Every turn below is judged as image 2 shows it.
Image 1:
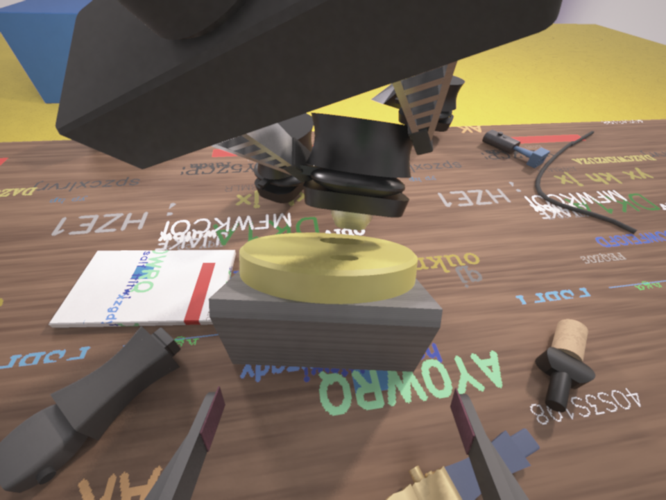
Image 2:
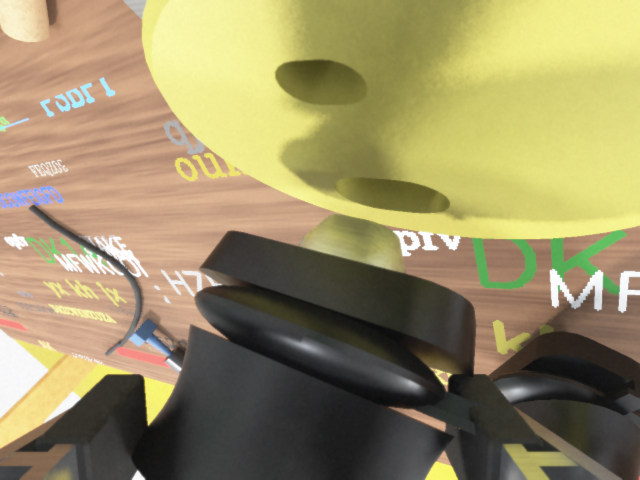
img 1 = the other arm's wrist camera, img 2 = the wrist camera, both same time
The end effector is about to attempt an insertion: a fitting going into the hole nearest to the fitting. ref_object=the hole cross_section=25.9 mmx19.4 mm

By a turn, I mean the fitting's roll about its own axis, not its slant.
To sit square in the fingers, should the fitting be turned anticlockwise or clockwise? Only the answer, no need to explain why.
clockwise
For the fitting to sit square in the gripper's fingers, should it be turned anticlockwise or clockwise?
clockwise
